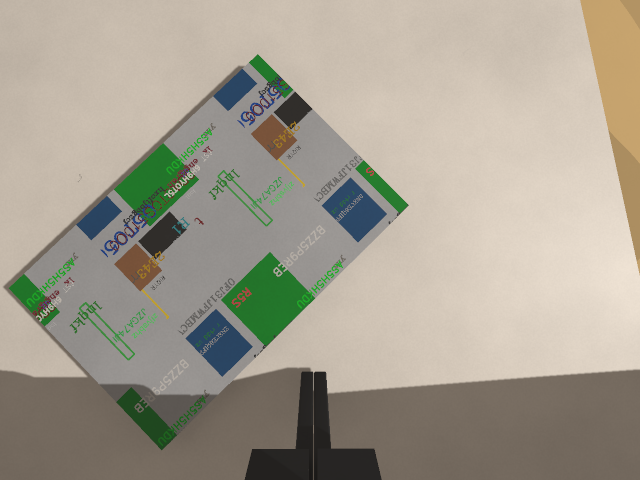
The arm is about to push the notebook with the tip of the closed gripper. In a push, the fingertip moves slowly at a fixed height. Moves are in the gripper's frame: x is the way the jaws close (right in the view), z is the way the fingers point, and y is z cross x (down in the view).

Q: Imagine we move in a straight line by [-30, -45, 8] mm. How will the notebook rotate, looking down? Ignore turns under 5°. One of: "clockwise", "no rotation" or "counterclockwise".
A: no rotation
